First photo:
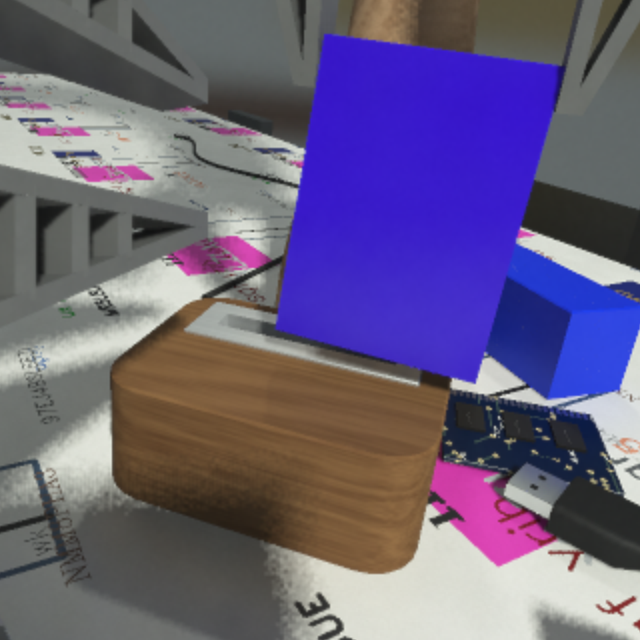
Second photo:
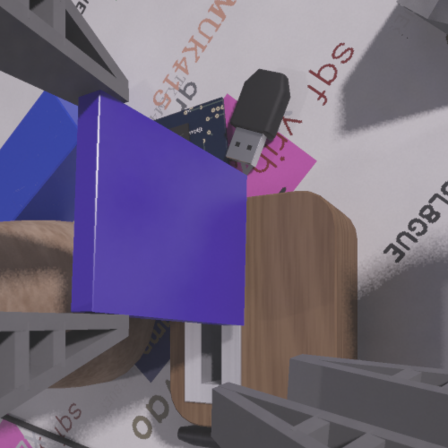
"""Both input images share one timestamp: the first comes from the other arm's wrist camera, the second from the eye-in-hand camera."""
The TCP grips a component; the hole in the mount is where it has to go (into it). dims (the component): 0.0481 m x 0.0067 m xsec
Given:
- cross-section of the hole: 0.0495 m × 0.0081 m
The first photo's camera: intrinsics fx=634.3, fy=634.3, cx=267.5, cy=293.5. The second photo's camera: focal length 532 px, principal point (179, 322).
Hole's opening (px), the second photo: (211, 312)
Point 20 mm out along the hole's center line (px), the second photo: (182, 311)
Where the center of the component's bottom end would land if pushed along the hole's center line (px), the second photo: (244, 253)
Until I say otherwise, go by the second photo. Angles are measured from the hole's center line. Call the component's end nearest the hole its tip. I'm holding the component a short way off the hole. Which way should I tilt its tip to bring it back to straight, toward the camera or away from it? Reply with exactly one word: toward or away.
away
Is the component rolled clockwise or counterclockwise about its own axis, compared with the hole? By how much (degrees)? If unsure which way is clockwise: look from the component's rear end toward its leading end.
0°
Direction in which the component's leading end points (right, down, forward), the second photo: [0.57, 0.05, 0.82]
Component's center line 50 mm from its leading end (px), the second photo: (137, 218)
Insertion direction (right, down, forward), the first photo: [-0.08, 0.92, 0.38]
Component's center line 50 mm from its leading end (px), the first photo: (420, 139)
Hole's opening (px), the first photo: (307, 337)
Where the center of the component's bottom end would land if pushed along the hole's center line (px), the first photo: (369, 375)
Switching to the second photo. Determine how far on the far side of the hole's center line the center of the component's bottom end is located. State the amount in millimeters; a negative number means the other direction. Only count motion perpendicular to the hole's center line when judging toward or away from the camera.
-8.9
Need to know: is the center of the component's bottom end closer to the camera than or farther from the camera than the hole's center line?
Closer
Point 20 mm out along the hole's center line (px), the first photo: (314, 268)
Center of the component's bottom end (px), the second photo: (236, 251)
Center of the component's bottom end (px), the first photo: (373, 351)
